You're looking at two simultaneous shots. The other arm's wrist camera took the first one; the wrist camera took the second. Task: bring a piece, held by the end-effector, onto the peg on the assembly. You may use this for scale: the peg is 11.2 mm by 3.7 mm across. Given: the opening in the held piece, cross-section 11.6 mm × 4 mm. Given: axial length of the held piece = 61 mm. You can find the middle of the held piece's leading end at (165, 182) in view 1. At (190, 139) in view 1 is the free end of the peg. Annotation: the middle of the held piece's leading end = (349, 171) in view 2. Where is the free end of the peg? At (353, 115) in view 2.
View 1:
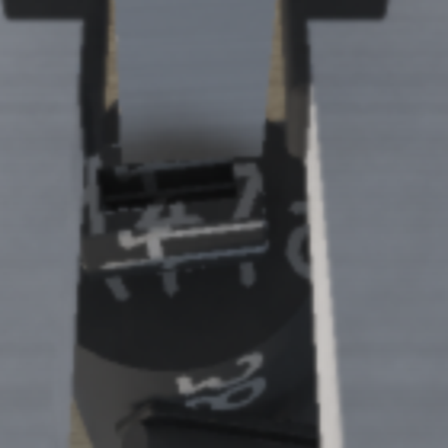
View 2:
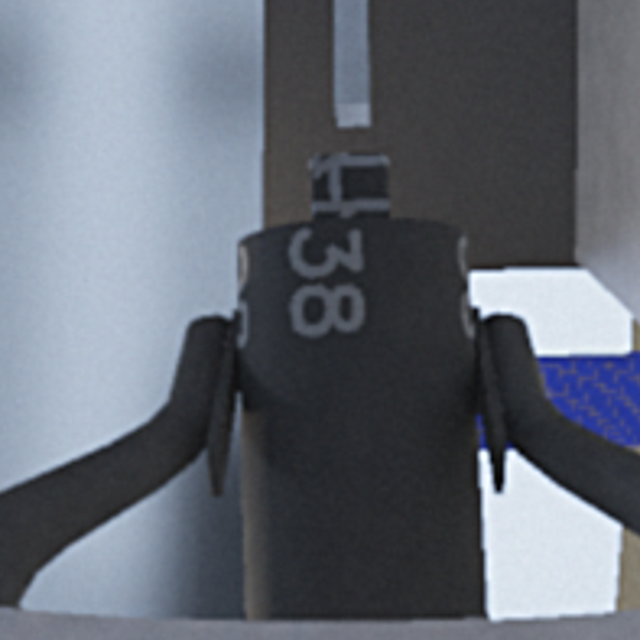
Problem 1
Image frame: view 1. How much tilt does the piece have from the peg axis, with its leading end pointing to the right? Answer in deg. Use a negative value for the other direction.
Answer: -5

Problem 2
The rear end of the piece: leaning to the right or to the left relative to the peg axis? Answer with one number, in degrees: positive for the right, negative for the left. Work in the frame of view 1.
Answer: 5

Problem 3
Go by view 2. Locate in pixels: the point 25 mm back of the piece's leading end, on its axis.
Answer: (358, 389)

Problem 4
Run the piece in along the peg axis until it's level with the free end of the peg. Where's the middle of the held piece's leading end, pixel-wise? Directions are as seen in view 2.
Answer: (348, 119)

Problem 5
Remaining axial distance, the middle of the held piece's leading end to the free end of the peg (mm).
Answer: 6 mm

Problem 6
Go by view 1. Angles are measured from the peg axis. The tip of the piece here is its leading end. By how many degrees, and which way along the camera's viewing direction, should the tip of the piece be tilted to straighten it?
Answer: 2° away from the camera

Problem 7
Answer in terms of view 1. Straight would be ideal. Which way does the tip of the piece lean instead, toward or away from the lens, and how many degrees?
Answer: Toward the lens, 2°

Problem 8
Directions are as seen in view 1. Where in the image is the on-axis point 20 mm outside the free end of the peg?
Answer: (187, 248)

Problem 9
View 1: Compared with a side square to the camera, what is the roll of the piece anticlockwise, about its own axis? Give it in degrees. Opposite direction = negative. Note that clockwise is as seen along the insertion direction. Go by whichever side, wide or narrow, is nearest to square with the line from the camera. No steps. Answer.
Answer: 6

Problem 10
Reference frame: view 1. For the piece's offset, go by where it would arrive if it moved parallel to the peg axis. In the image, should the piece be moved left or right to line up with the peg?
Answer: Right

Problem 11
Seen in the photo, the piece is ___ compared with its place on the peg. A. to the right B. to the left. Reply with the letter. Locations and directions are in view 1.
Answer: B

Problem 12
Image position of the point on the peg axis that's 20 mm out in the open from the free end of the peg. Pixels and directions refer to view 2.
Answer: (355, 290)

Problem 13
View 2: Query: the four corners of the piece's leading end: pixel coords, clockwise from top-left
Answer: (309, 153), (387, 150), (385, 186), (316, 189)

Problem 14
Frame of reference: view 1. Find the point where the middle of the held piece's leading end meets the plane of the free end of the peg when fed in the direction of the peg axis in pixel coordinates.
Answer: (165, 146)

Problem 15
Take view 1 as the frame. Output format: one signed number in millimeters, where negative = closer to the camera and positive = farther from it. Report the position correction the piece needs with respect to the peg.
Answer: 1

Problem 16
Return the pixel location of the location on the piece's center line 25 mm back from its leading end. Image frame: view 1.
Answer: (187, 298)

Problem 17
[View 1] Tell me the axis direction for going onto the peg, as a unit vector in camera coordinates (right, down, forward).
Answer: [0.01, -0.62, -0.79]

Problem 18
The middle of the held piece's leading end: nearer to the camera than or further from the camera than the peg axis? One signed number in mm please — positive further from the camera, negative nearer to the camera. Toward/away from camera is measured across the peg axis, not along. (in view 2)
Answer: 2

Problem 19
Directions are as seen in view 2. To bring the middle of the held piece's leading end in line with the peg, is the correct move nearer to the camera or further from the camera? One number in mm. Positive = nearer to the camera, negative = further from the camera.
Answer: 2
